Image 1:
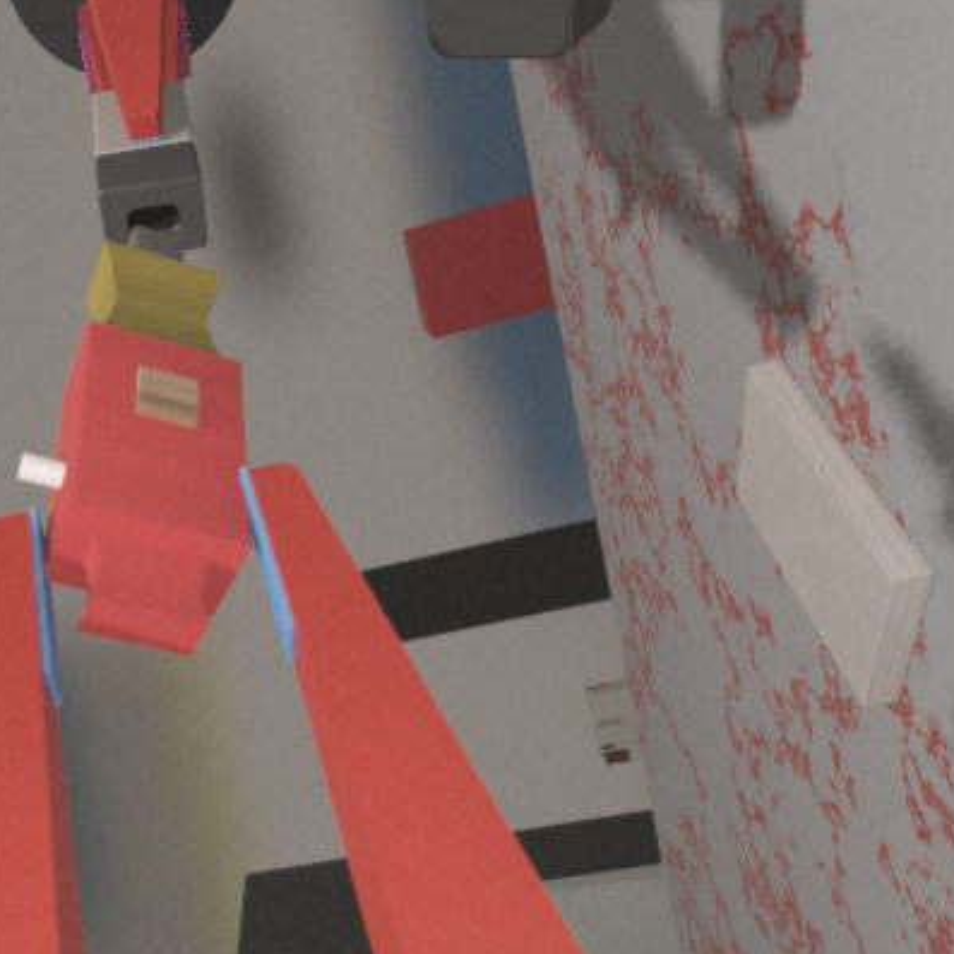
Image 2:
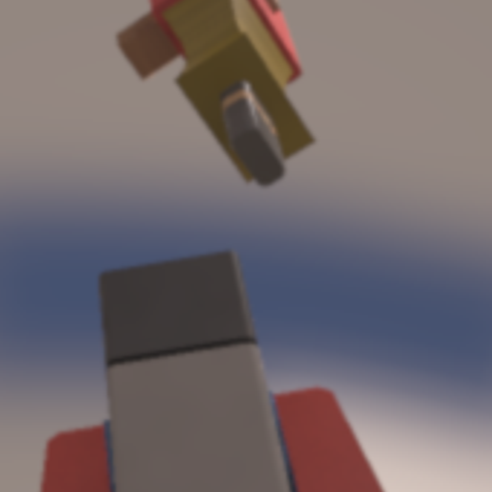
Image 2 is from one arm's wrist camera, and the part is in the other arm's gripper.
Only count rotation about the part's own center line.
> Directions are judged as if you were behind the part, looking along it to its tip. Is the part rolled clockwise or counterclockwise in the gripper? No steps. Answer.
Clockwise
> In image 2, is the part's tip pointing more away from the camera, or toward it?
Toward
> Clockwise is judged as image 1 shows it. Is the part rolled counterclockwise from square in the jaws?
No
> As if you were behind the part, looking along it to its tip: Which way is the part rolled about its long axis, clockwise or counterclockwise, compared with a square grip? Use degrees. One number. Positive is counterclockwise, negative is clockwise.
-25
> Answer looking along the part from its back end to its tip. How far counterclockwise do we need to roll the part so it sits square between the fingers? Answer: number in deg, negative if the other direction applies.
25
